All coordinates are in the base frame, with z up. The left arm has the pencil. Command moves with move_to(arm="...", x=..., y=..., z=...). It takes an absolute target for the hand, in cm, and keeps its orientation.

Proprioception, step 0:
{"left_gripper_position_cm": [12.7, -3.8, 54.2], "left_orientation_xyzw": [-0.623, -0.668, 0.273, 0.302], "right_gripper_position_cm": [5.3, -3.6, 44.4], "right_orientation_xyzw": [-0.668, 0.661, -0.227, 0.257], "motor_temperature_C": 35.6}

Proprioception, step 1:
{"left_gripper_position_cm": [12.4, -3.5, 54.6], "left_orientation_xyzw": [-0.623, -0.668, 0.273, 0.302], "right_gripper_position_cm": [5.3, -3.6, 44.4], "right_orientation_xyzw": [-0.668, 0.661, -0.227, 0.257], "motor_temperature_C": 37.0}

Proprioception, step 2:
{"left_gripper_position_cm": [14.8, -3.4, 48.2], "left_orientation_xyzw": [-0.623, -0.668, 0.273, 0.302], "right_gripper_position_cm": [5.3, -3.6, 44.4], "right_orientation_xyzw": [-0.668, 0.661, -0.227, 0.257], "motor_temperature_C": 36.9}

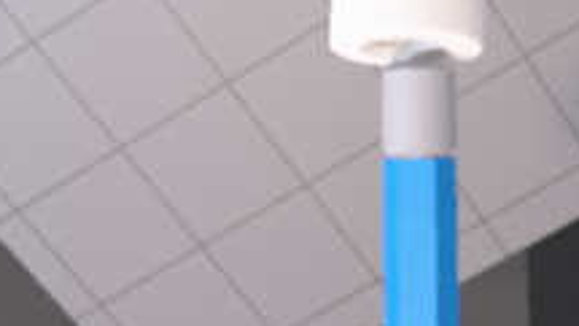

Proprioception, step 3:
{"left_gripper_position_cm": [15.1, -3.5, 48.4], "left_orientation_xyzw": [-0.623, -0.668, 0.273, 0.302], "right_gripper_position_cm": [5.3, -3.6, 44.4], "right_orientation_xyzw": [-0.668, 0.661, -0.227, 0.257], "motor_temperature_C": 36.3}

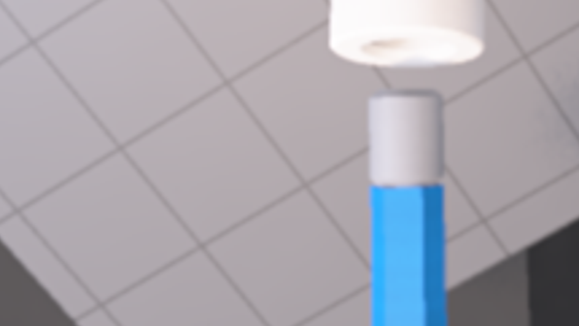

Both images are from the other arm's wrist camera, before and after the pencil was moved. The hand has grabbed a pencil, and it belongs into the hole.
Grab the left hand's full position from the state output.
[15.1, -3.5, 48.4]

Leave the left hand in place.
move_to(arm="left", x=15.1, y=-3.5, z=48.4)
